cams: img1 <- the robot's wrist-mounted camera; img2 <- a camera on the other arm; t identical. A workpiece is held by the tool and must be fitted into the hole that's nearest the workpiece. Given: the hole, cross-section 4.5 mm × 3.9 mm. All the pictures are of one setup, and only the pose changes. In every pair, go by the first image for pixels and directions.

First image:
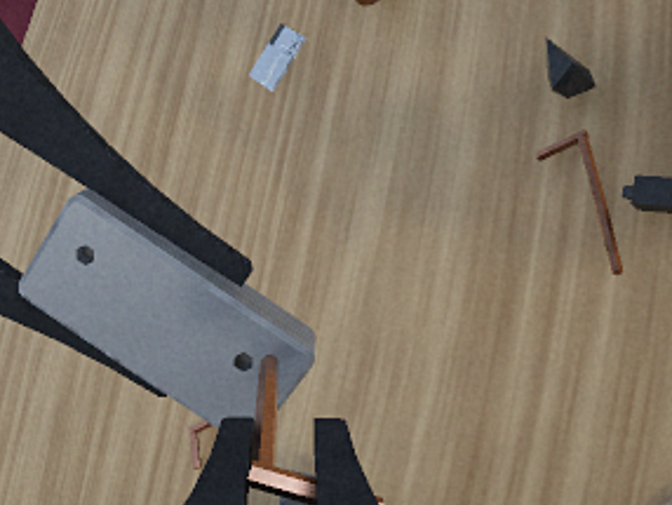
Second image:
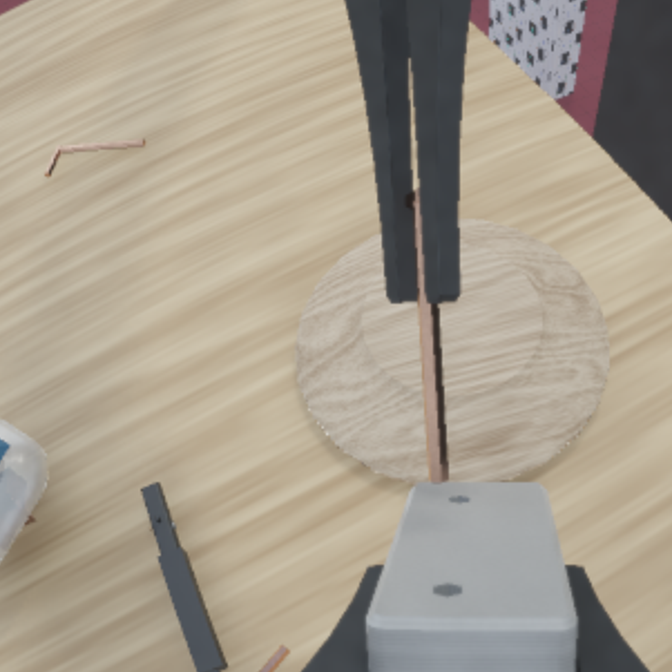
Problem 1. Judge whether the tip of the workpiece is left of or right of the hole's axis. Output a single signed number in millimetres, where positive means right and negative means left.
5.3
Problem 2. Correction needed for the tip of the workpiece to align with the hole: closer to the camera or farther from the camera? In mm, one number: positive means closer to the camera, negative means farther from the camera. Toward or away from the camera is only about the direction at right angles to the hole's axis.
-2.0
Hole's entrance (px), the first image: [243, 362]
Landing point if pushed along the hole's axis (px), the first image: [270, 358]
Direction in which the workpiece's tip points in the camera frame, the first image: [0.07, -0.21, 0.97]

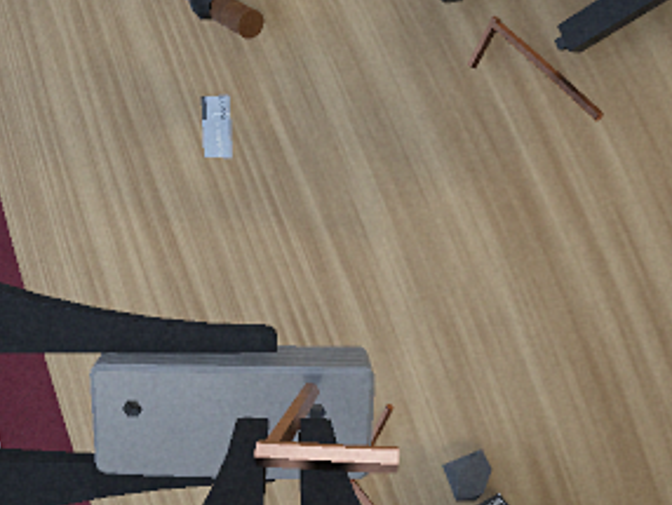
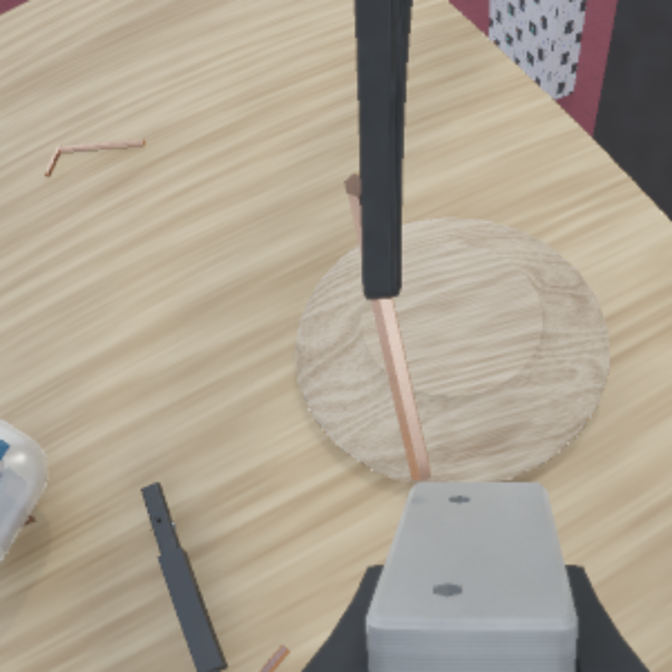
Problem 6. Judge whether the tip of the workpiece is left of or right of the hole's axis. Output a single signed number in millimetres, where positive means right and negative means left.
-0.8
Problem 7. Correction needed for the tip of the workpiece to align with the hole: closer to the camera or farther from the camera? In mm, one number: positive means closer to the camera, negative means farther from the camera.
-6.7
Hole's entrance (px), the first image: [316, 412]
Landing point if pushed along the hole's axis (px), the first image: [310, 383]
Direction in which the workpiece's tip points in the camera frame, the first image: [0.21, -0.03, 0.98]

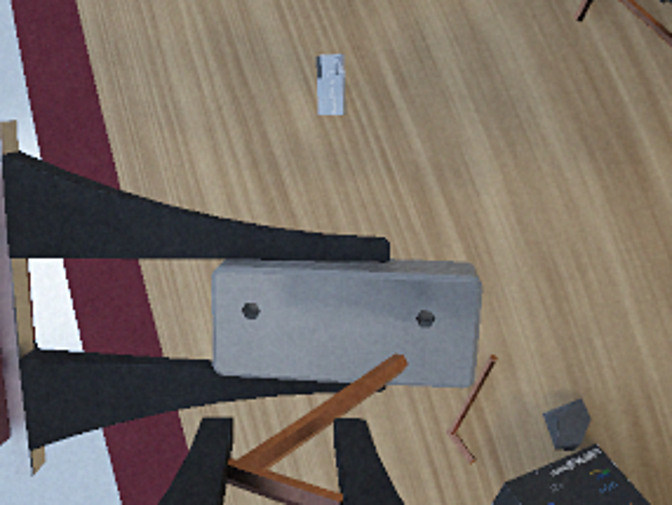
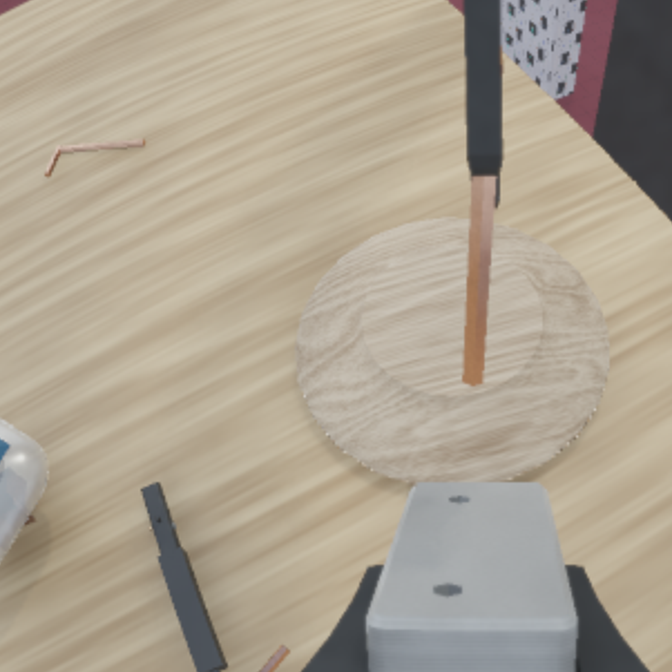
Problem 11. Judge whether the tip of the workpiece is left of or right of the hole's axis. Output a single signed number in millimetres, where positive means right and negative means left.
-5.8
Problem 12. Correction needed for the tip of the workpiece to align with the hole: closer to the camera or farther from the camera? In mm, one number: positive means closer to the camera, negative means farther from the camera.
1.9
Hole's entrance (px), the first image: [425, 318]
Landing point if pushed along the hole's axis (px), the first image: [400, 328]
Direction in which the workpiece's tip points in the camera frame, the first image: [0.62, -0.24, 0.75]

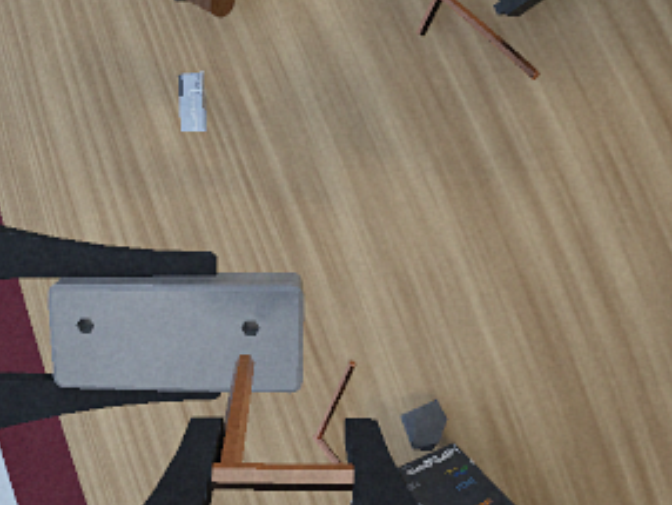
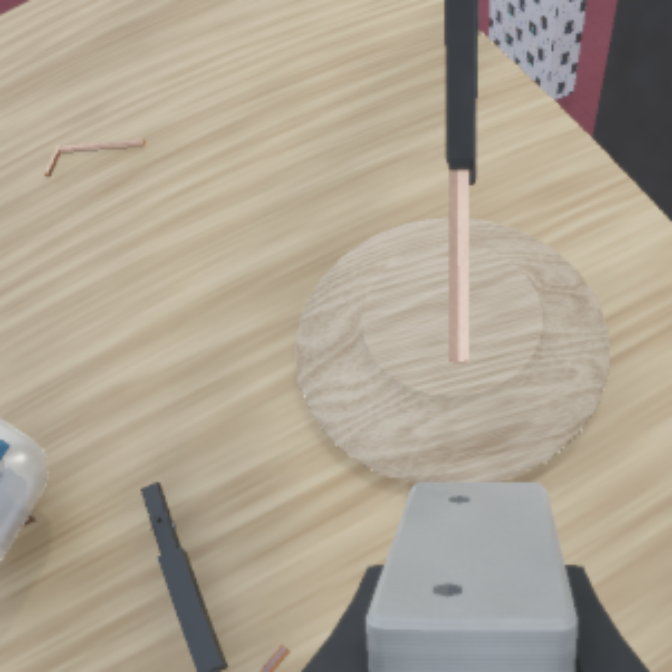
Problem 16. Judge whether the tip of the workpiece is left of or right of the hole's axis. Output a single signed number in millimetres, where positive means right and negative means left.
0.0
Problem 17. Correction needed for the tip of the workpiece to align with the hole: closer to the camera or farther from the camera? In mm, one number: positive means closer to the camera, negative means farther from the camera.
0.0
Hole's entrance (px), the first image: [250, 328]
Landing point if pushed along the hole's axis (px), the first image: [250, 328]
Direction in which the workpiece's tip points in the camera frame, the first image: [0.07, -0.21, 0.97]
